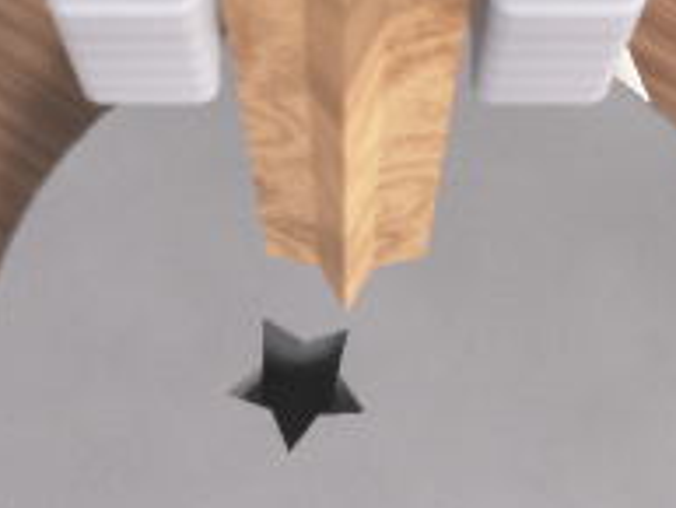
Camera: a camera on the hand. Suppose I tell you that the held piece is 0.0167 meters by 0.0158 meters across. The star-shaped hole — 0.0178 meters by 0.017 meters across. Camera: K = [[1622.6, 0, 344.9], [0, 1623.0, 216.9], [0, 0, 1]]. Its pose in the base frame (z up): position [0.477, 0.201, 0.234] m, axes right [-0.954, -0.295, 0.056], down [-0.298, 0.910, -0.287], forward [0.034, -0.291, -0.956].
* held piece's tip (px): (345, 231)
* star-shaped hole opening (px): (298, 380)
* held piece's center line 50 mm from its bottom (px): (345, 42)
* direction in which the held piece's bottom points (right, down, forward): [0.00, 0.29, 0.96]

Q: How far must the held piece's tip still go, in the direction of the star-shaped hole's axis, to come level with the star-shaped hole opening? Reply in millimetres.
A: Unclear from nearly end-on: about 25 to 47 mm. A look from the side would help.
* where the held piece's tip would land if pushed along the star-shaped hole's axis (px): (328, 316)
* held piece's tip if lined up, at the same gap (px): (309, 308)

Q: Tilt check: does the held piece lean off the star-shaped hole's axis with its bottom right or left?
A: right

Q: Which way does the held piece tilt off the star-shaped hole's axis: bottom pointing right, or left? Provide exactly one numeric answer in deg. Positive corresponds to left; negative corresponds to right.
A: -3

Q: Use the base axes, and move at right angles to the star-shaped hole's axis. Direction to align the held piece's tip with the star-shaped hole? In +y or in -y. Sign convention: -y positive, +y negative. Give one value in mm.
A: -9

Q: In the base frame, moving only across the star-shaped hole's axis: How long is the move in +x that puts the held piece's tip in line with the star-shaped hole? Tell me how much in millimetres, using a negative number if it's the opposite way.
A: 1

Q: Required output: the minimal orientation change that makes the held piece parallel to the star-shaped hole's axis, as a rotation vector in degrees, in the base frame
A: [1, -3, 0]

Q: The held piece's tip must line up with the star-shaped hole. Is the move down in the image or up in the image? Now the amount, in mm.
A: down, 8 mm

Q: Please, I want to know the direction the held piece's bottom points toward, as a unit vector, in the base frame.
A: [-0.06, -0.01, -1.00]

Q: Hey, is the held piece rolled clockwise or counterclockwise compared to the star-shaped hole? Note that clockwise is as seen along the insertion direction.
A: counterclockwise

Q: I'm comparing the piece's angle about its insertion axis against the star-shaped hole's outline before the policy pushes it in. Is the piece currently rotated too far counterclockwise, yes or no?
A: Yes.
